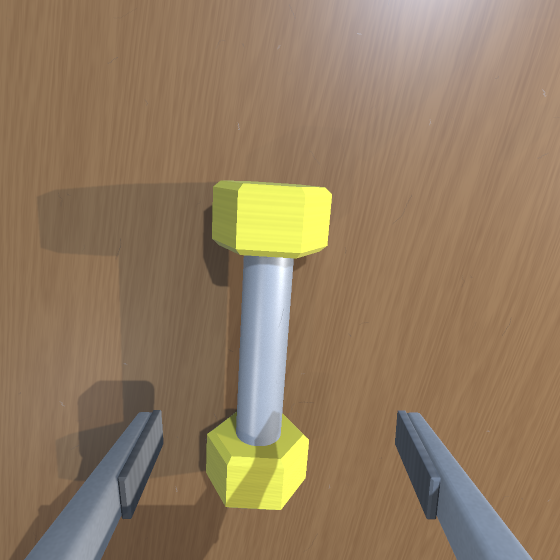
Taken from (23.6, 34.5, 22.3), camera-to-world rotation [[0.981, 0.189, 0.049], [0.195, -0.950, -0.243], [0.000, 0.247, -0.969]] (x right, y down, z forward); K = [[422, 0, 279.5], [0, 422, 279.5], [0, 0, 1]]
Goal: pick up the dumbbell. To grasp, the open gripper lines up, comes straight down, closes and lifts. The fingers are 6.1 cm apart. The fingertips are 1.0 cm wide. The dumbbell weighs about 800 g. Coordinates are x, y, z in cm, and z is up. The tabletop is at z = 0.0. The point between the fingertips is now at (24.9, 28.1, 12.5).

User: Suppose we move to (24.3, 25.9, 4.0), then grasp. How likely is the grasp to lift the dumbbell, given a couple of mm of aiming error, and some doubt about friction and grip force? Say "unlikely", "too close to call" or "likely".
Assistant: unlikely
